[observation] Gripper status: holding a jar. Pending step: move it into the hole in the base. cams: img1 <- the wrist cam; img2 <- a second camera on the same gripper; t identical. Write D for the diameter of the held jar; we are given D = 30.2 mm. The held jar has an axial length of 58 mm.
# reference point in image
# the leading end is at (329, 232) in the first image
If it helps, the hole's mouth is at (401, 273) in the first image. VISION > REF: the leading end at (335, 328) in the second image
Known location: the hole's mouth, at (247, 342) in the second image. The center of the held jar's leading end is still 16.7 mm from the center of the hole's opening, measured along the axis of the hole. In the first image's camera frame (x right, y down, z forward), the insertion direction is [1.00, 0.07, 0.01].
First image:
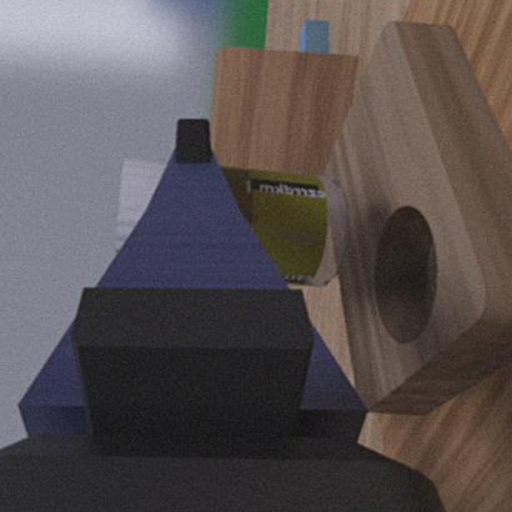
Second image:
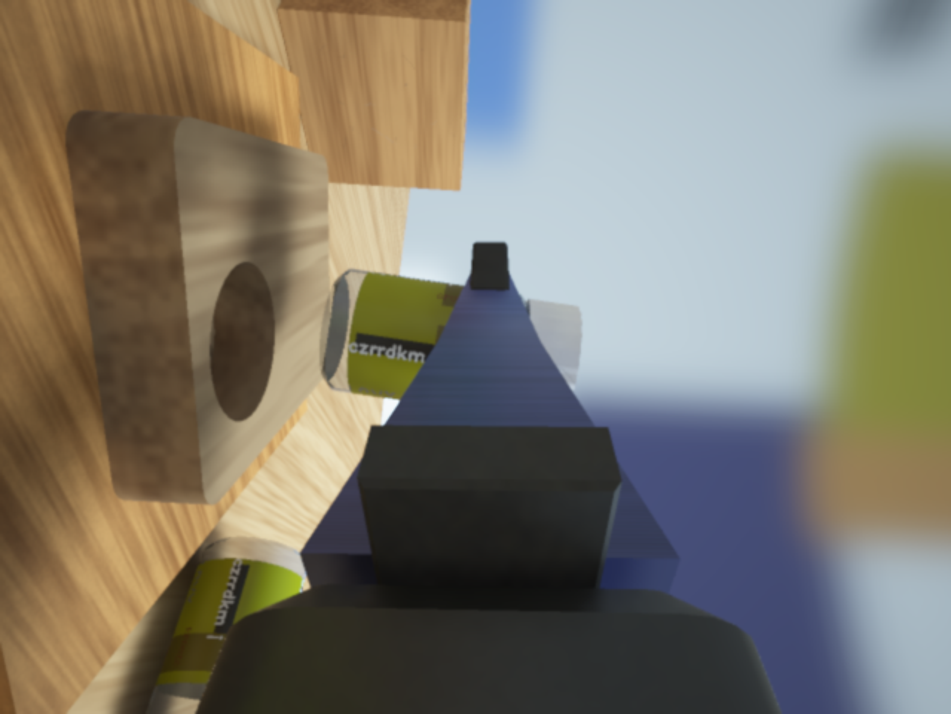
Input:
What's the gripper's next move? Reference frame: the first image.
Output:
Swing the jar's rear end 5° further from the camera, pivoting on its leading end. Move the jar 10 mm toward the bottom of the picture and 8 mm nearer to the camera. Then slide it straight in.
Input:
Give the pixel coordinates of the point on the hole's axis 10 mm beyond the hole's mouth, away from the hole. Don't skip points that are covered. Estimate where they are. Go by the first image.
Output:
(363, 271)
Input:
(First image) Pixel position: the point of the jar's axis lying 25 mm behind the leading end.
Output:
(241, 224)
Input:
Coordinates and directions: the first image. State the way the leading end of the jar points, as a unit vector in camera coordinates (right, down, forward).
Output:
[0.99, 0.09, 0.10]
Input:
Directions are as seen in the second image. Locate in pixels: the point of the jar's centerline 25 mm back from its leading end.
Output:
(436, 343)
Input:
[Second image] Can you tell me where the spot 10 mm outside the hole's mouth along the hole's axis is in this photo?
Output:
(291, 344)
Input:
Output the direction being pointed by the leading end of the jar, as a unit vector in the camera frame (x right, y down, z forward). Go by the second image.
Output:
[-0.99, -0.15, -0.01]
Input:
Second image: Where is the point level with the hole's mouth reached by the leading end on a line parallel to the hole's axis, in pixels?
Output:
(267, 324)
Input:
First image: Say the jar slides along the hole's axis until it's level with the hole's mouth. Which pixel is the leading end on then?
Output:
(390, 236)
